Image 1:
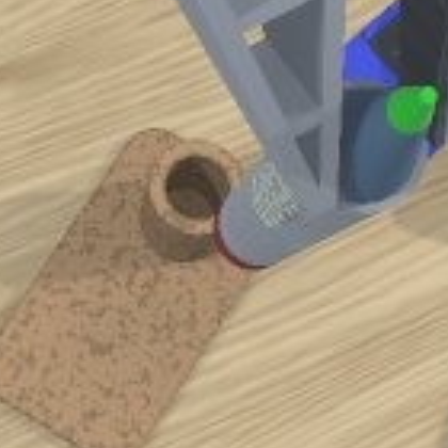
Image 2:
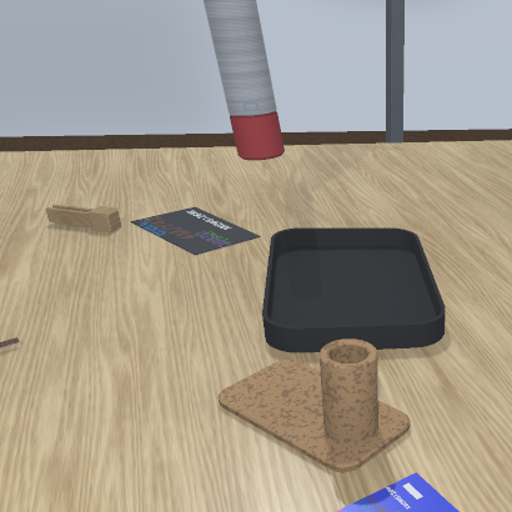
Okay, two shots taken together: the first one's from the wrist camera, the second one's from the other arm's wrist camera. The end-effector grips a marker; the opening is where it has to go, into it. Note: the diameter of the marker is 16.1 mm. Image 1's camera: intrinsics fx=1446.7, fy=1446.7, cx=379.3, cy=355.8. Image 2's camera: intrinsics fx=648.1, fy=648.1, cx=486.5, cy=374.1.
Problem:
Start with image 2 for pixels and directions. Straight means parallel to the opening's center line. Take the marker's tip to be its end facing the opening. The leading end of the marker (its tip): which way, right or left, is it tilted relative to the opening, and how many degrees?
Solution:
Right, 6°
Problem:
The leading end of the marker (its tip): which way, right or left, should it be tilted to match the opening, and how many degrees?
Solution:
Left, 6°
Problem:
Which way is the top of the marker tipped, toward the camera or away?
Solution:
away
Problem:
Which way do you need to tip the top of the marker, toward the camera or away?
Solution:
toward
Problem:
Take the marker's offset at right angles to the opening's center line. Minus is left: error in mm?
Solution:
-27.5 mm
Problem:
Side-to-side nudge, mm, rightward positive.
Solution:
27.5 mm
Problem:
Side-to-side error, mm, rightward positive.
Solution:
-27.5 mm
